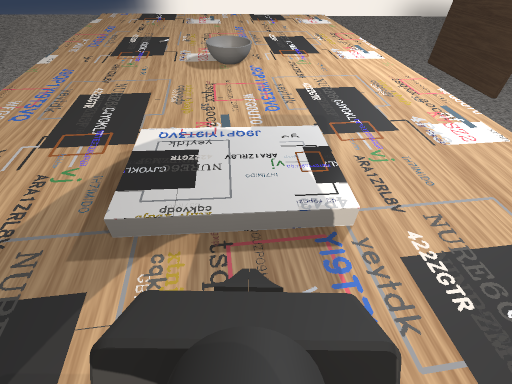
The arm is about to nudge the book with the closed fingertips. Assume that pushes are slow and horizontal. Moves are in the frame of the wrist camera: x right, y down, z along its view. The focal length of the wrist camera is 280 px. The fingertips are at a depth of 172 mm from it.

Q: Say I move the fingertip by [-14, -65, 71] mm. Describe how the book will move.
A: It slides along with almost no turn.

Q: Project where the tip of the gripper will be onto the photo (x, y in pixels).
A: [235, 177]

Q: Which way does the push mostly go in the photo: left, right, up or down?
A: up
